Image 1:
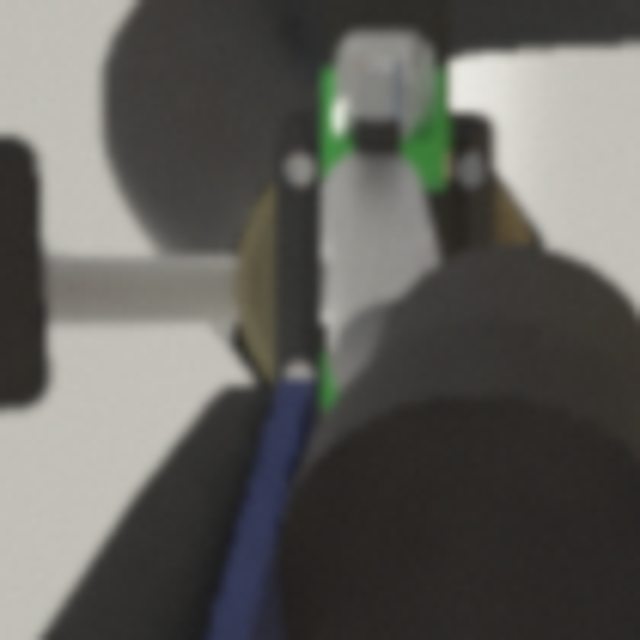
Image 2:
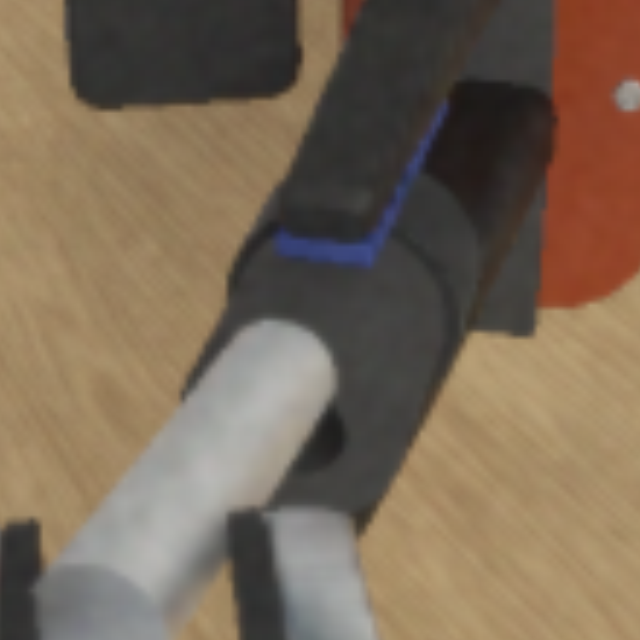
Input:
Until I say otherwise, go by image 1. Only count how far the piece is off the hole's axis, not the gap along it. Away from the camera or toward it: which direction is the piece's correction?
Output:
Toward the camera.
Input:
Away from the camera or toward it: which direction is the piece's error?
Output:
Away from the camera.
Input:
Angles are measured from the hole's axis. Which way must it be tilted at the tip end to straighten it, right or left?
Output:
left
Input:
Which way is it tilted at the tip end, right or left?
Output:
right
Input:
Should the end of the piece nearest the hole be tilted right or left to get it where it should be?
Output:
left
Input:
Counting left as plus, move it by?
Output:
-9.2 mm
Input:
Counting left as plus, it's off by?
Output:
9.2 mm
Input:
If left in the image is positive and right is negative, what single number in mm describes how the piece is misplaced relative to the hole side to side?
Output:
+9.2 mm
